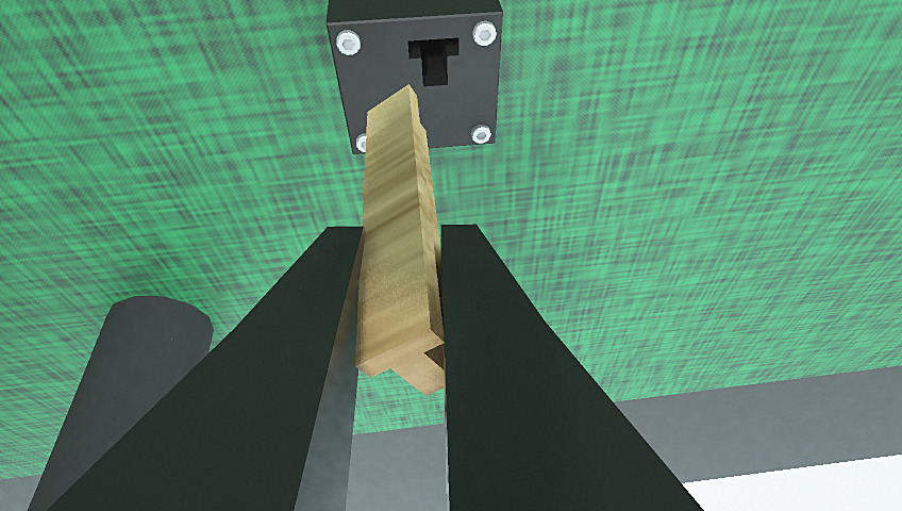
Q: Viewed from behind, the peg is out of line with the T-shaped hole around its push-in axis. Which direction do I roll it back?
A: Clockwise

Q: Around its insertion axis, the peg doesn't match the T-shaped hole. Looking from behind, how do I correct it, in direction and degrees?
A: Clockwise by 30°

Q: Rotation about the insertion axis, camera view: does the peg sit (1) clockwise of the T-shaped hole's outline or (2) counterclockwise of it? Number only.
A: 2

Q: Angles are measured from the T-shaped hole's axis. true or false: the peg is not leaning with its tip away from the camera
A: false

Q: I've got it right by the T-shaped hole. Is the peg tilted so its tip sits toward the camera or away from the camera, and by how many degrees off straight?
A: Tip away from the camera, 7°

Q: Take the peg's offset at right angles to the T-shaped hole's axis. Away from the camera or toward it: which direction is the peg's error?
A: Toward the camera.

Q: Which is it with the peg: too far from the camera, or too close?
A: Too close to the camera, 1 mm.

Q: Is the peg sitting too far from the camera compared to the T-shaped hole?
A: No

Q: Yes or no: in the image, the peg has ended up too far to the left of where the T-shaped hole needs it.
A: Yes

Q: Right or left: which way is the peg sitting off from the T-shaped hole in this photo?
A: left
